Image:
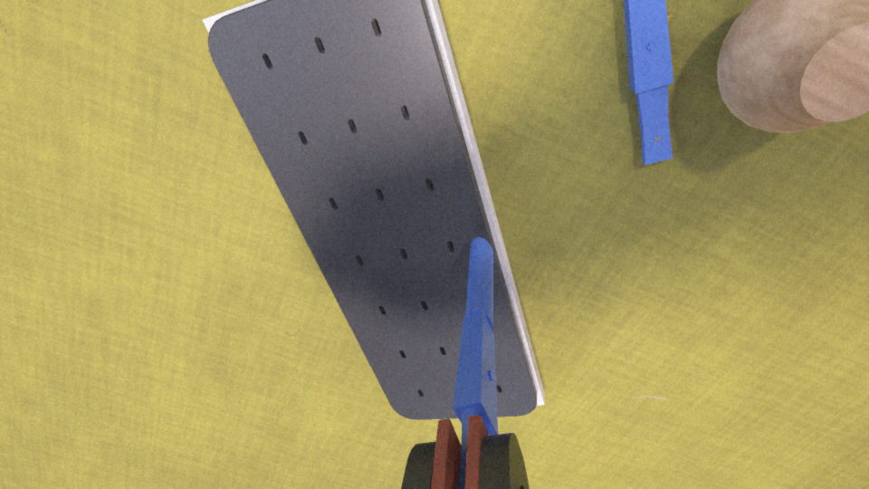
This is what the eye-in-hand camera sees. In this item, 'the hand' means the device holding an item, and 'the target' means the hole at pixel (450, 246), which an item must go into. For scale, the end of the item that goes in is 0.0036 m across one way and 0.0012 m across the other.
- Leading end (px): [482, 240]
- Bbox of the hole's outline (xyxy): [446, 241, 454, 252]
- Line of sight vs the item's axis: 31°
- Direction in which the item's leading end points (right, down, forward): [0.09, -0.53, 0.84]
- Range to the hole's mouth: 14.9 cm
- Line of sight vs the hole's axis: 36°
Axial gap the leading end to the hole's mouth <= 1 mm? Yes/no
Yes
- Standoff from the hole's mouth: 0 mm
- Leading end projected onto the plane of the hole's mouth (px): [482, 239]
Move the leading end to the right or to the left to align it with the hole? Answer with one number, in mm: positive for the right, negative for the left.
-9
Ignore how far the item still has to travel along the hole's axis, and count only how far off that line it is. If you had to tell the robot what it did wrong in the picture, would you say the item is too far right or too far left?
I'd say it's too far right.
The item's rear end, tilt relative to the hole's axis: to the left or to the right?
Right
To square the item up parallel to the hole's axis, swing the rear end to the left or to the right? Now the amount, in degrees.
Left, 5°
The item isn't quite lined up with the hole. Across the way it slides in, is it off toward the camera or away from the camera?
toward
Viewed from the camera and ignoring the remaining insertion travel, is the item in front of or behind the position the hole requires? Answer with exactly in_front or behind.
in_front
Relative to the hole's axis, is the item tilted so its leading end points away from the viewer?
Yes
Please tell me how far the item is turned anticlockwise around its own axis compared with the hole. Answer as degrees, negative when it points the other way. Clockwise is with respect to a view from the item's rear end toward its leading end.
5
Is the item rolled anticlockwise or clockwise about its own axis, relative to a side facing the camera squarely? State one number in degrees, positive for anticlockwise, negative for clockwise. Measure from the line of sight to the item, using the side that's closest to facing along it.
21
